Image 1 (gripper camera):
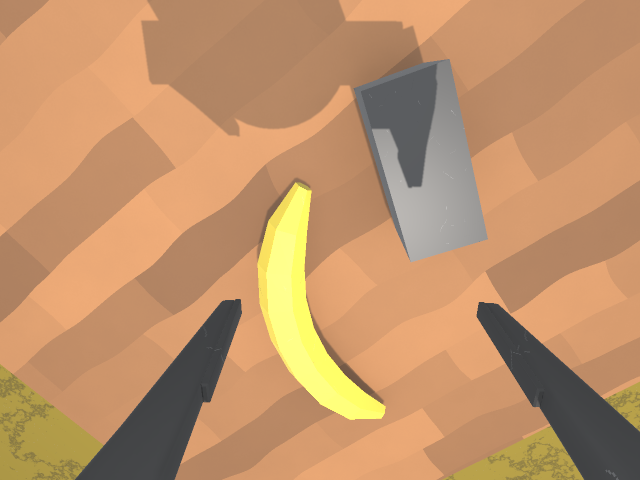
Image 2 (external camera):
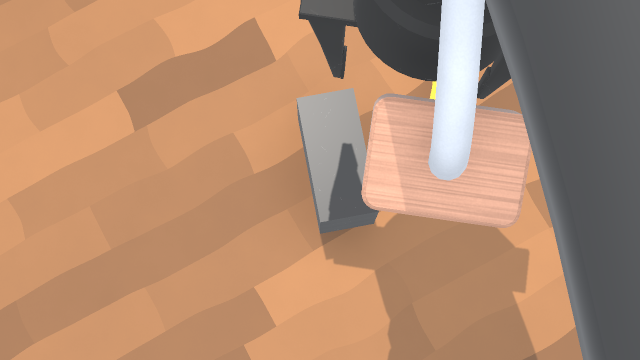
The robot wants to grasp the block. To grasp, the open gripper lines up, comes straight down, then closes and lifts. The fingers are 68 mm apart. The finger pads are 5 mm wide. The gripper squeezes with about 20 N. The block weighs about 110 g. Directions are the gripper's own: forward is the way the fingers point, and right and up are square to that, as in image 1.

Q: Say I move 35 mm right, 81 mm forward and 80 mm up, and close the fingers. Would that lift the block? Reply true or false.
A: false

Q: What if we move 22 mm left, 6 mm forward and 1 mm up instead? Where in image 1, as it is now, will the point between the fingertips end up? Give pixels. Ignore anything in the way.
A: [286, 292]

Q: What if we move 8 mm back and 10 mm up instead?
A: [362, 291]

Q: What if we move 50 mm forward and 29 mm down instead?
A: [347, 304]

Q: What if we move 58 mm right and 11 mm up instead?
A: [570, 274]

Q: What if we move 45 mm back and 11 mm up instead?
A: [379, 386]

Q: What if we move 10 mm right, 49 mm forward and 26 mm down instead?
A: [371, 302]

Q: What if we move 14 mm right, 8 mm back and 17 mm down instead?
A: [406, 372]

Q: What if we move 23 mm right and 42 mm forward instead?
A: [411, 251]
